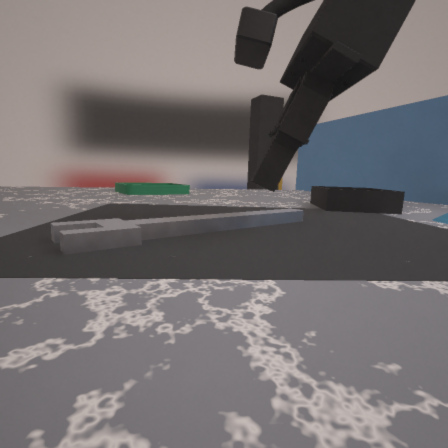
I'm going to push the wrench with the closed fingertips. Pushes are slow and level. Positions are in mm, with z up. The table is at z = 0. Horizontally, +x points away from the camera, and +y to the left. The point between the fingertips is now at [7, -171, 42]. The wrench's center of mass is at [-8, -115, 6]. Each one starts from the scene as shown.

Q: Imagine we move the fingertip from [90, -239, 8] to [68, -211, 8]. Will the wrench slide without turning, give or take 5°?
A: Yes.

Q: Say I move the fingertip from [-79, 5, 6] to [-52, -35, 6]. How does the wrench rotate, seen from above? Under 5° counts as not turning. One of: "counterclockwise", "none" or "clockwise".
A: none

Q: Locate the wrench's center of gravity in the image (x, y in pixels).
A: [201, 223]
